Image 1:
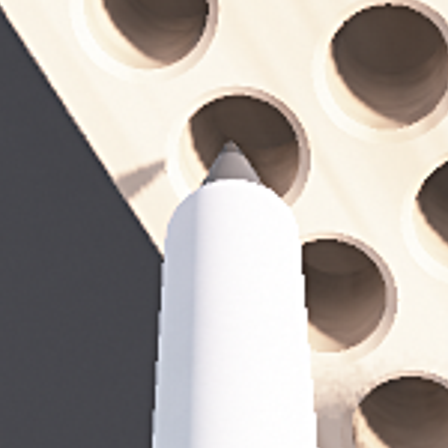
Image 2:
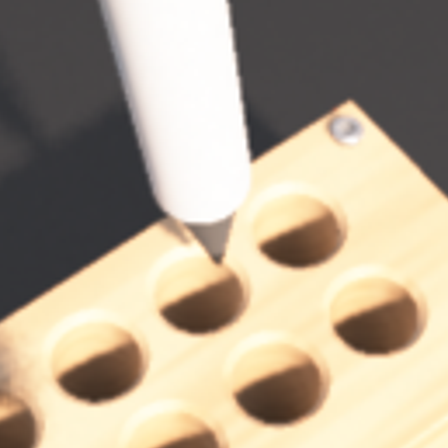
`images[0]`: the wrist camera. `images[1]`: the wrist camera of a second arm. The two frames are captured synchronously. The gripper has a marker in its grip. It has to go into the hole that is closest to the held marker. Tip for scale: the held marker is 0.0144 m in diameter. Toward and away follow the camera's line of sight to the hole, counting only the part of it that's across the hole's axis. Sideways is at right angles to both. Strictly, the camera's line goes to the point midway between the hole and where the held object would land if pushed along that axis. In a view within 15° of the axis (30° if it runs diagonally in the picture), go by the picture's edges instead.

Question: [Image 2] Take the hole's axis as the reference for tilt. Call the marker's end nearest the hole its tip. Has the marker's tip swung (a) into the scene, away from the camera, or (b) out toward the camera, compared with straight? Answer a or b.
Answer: a
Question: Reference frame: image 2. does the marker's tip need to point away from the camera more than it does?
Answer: no
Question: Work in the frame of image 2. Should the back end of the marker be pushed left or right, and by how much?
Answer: Right, 6°
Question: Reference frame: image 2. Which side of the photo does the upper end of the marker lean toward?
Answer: The left.
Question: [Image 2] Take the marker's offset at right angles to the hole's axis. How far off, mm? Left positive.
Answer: -3.4 mm
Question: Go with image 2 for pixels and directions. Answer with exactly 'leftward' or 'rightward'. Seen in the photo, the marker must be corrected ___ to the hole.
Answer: leftward
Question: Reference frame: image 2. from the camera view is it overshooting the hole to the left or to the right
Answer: to the right
